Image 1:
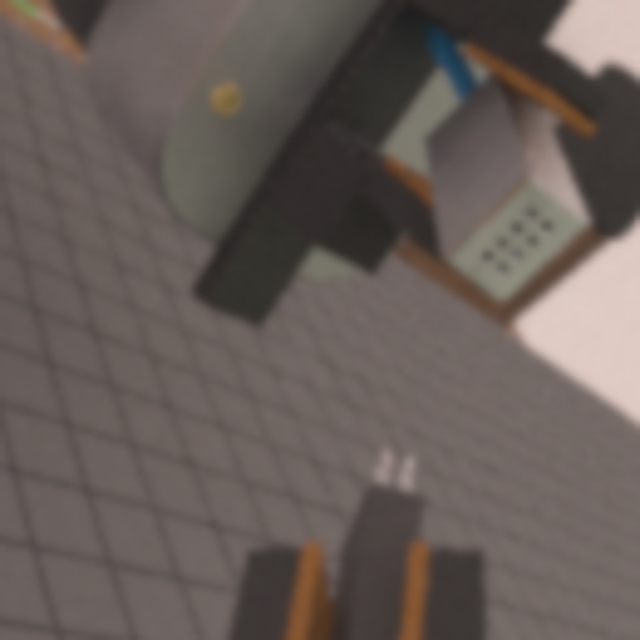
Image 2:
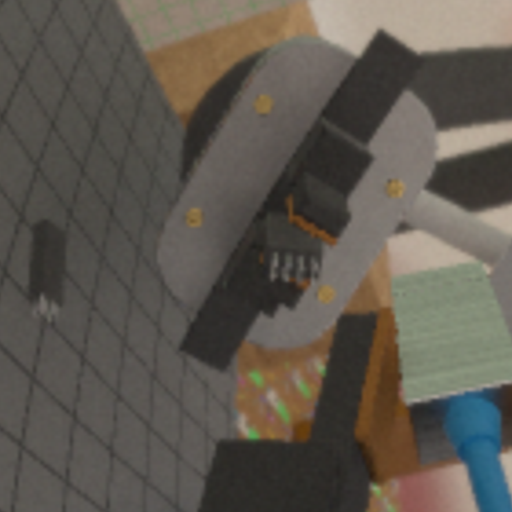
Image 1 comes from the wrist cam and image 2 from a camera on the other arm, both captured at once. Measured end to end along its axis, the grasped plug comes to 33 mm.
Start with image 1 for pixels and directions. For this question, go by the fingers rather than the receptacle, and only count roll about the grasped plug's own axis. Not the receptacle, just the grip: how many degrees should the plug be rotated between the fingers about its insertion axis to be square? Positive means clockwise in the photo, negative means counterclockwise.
-23°
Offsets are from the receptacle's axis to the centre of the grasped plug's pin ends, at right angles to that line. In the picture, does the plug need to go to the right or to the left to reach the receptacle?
It needs to go to the right.
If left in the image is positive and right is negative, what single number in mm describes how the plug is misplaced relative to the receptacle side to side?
+18.9 mm
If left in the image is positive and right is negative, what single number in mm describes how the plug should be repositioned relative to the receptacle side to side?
-18.9 mm
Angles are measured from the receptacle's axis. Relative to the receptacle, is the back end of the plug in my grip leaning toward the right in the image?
No
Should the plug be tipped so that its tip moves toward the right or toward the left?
Its tip should move toward the left.
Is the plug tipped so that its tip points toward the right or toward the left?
Its tip points toward the right.
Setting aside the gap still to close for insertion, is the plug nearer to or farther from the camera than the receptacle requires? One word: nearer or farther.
farther
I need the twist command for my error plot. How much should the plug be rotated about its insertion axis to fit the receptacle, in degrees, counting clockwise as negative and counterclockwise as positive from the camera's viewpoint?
-22°
